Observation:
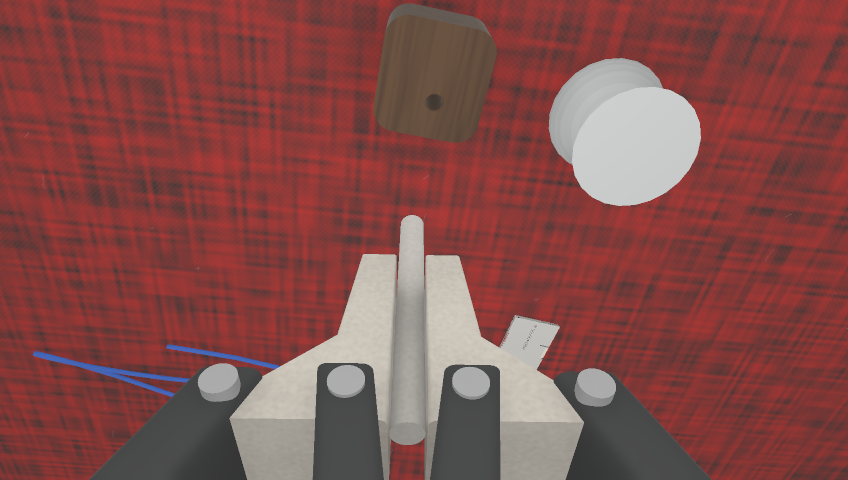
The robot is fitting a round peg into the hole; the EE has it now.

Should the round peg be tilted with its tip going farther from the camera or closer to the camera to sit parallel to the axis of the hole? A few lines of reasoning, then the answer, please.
Tip at (412, 224)
50 mm back along its center line: (407, 421)
If it were straight, that would be at (409, 412)
The difference has a component of 9.2 px farther from the camera
At about 5.04 px/mm, that's 9.2 / 5.04 = 1.8 mm
Its rear end leans asin(1.8 / 50) = 2° that way, so its tip points closer to the camera
Answer: farther
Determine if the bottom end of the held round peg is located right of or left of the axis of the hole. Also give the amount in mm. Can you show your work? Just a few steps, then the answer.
Tip at (412, 224), hole at (434, 102)
Gap along the axis ≈ 87.4 mm
Pushed straight in, it lands at (414, 99)
Its miss has a component of 19.9 px left
Scale that way ≈ 2.86 px/mm
Offset = 19.9 / 2.86 = 7.0 mm
Answer: left, 7.0 mm
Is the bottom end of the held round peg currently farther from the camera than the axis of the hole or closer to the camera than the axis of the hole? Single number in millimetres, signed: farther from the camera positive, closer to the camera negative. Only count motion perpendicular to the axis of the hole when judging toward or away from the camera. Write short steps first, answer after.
Tip at (412, 224), hole at (434, 102)
Gap along the axis ≈ 87.4 mm
Pushed straight in, it lands at (414, 99)
Its miss has a component of 4.3 px closer to the camera
Scale that way ≈ 2.83 px/mm
Offset = 4.3 / 2.83 = 1.5 mm
Answer: -1.5
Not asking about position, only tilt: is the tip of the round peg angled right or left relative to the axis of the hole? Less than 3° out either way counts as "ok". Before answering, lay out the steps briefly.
Tip at (412, 224)
50 mm back along its center line: (407, 421)
If it were straight, that would be at (409, 412)
The difference has a component of 2.4 px left
At about 7.43 px/mm, that's 2.4 / 7.43 = 0.3 mm
Its rear end leans asin(0.3 / 50) = 0° that way
Answer: ok
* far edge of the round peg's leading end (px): (412, 234)
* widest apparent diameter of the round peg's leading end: 23 px
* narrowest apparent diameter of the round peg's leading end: 19 px
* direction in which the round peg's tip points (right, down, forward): [0.00, -0.56, 0.83]
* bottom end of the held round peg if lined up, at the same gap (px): (445, 229)
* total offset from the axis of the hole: 7.1 mm
